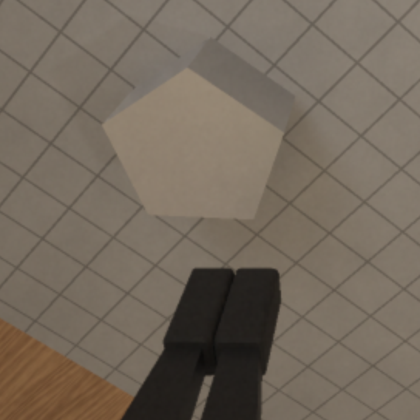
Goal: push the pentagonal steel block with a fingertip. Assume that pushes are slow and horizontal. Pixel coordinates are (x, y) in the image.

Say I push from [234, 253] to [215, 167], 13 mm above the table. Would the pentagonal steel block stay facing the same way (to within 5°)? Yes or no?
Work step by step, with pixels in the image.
In the image, it goes mostly up.
The center of mass is at [206, 134]. Projected to the push's height, it's at [209, 128].
The push's line passes through the center of mass.
Pushing up, through the center of mass, slides it with almost no turn.
Answer: Yes
